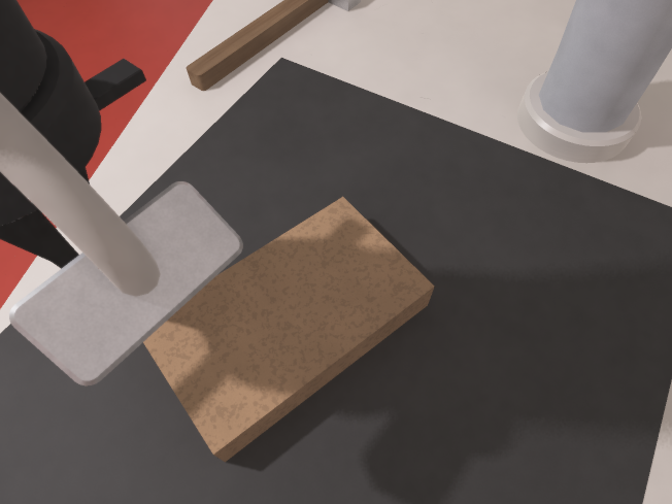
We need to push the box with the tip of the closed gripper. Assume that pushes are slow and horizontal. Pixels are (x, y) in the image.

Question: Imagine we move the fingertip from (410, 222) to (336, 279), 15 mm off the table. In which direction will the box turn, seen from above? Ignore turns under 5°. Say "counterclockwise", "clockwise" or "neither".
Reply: neither
